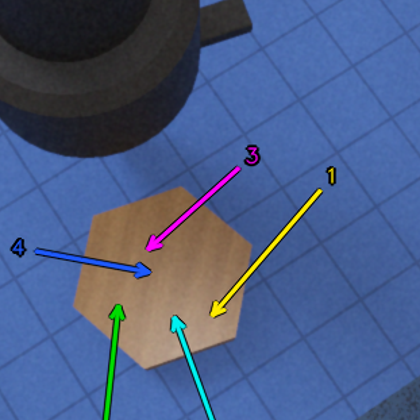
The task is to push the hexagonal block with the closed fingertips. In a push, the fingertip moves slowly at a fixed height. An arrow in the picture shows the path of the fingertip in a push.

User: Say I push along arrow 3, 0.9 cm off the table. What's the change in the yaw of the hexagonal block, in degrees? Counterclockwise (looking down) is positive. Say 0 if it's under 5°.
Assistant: 23
